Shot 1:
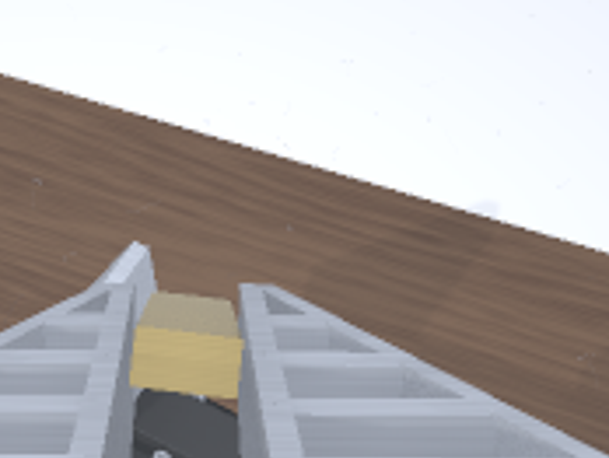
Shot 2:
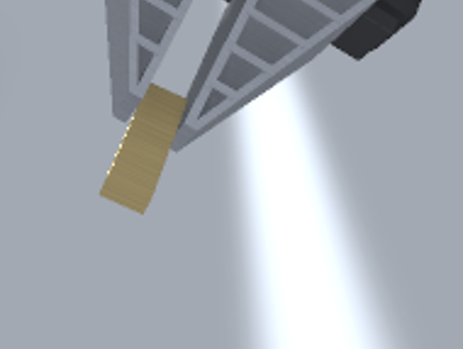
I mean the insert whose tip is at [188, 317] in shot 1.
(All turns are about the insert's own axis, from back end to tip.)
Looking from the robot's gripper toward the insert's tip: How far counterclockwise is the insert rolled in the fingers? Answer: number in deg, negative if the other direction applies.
-6

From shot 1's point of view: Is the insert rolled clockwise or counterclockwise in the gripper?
clockwise

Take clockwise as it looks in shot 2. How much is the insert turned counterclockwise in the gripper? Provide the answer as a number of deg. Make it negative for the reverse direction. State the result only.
+6

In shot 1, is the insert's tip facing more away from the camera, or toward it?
away
